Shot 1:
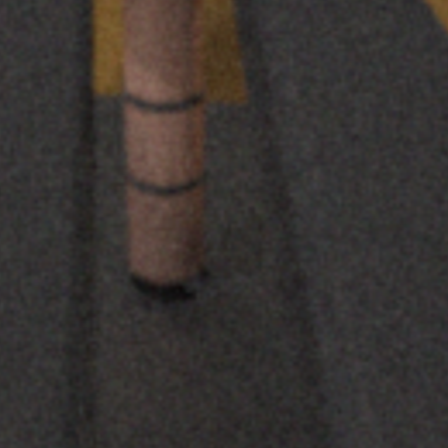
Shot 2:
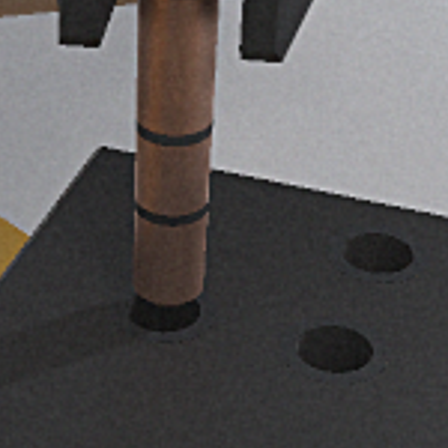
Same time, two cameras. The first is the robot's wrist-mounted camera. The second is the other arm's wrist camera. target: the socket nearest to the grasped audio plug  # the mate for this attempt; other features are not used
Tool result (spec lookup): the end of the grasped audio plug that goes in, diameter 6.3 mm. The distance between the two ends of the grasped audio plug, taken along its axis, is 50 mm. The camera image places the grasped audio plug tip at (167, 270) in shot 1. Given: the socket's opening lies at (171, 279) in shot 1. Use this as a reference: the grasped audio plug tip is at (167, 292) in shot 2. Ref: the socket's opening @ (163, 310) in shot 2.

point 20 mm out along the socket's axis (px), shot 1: (167, 67)
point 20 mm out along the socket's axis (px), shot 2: (170, 108)
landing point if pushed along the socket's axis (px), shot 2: (167, 305)
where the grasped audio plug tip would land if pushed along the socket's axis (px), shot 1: (168, 284)
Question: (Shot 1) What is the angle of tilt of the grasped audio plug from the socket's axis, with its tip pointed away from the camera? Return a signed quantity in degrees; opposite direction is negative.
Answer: 0
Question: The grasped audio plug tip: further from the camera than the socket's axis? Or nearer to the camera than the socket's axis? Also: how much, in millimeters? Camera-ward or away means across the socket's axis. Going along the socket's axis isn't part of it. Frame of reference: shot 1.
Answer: nearer, 0.8 mm
